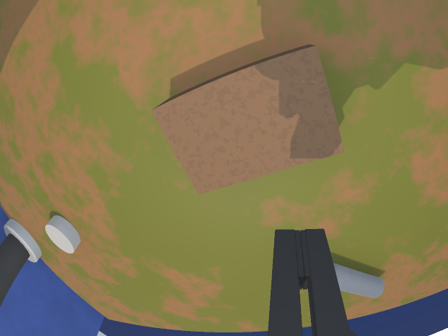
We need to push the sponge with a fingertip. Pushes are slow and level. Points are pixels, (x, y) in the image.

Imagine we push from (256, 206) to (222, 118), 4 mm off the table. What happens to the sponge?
It slides, and turns clockwise by about 30° (seen from above).
